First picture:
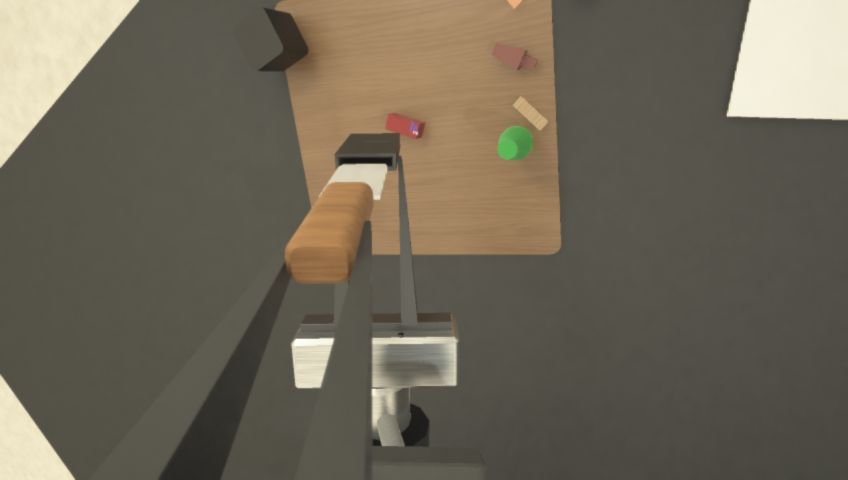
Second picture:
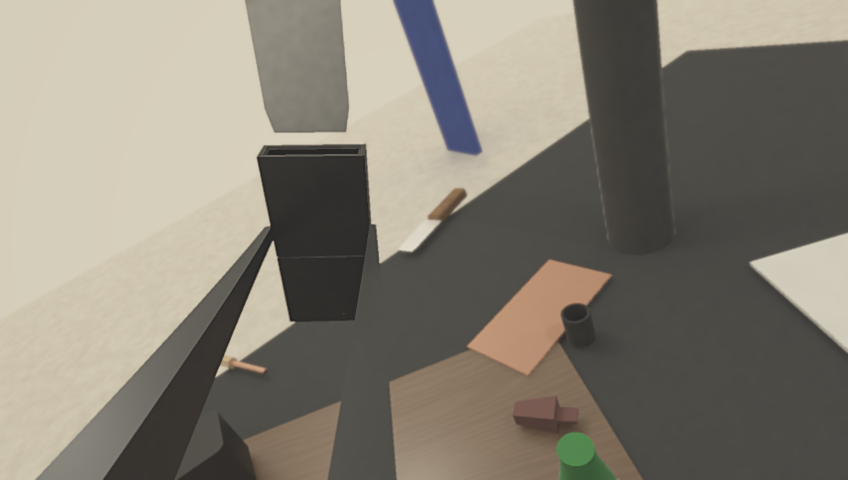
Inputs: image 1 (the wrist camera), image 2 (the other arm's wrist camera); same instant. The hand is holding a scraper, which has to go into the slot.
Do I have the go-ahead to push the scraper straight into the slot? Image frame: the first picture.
Yes. It's lined up and straight, so guide it straight in.
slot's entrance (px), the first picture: (365, 162)
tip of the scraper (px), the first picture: (364, 164)
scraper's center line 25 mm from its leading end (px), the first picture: (359, 175)
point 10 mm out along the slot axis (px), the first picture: (363, 166)
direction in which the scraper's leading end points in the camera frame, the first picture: [-0.01, -0.37, 0.93]
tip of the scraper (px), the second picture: (310, 132)
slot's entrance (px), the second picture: (312, 150)
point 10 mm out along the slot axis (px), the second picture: (309, 120)
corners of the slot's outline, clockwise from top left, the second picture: (269, 147), (358, 146), (357, 152), (265, 154)
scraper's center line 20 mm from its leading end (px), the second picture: (302, 68)
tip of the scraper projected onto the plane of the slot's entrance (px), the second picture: (312, 150)
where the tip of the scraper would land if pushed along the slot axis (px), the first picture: (365, 162)

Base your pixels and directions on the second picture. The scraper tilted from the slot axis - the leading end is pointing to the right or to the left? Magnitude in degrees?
0°
